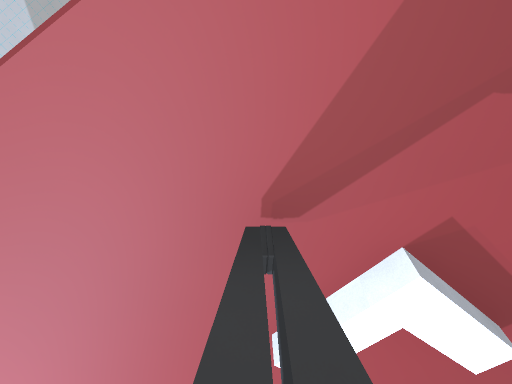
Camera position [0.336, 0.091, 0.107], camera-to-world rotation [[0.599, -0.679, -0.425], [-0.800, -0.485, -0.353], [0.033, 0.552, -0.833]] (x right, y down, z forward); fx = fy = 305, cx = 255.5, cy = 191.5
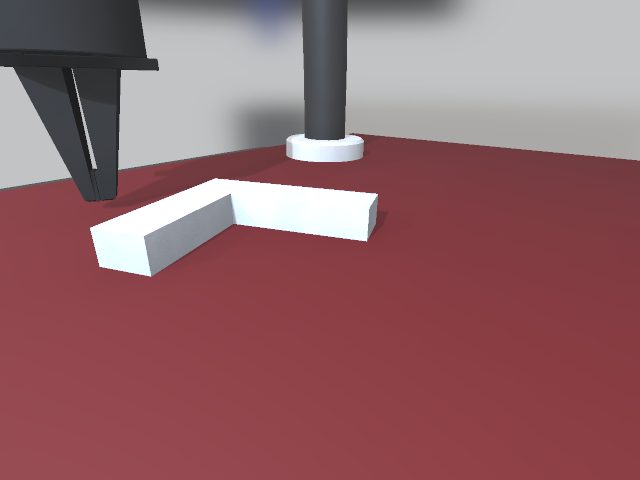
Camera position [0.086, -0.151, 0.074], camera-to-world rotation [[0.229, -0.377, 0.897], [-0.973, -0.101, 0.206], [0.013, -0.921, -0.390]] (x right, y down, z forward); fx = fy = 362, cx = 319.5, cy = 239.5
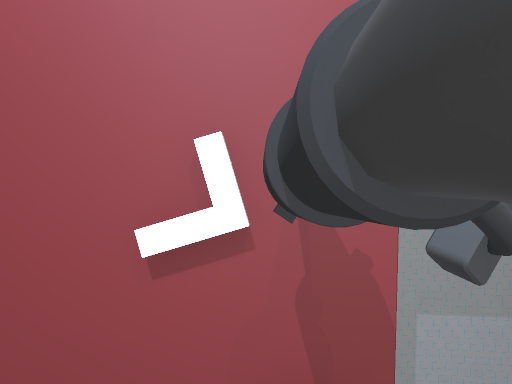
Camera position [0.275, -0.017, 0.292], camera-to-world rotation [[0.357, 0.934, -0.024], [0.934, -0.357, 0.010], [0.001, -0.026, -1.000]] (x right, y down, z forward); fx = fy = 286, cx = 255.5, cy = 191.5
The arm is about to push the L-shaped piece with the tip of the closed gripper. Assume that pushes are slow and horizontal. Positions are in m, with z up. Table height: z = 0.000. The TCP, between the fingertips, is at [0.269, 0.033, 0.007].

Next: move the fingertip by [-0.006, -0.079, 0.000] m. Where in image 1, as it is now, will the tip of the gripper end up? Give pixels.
[374, 305]

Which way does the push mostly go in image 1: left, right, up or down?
right

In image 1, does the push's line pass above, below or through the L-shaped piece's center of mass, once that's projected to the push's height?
Through it

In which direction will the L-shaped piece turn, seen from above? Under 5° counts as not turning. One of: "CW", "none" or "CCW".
none
